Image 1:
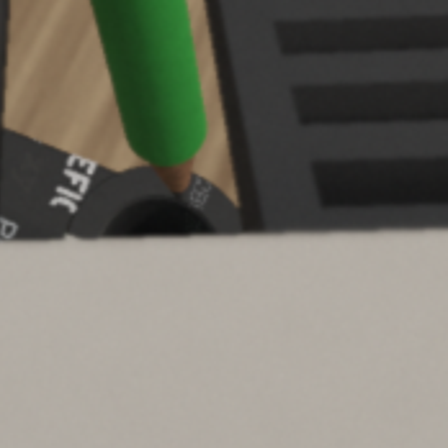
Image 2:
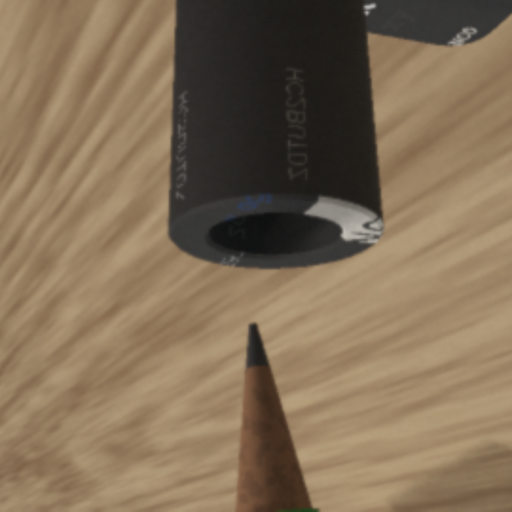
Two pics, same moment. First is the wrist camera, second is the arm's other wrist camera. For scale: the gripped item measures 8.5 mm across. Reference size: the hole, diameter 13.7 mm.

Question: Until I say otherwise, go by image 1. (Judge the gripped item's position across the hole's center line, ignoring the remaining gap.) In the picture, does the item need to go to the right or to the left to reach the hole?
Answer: It needs to go to the left.

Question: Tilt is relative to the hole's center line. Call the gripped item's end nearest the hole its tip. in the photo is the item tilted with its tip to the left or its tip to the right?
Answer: right

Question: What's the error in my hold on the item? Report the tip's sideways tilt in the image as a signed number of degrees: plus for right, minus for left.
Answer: 6°

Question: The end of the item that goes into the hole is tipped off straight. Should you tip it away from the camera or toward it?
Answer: away

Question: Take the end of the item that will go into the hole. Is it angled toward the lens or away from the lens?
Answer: Toward the lens

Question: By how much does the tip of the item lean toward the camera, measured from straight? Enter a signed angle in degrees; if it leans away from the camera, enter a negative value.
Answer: 2°

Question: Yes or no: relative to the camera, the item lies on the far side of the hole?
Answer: Yes

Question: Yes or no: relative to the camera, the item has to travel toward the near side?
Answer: Yes
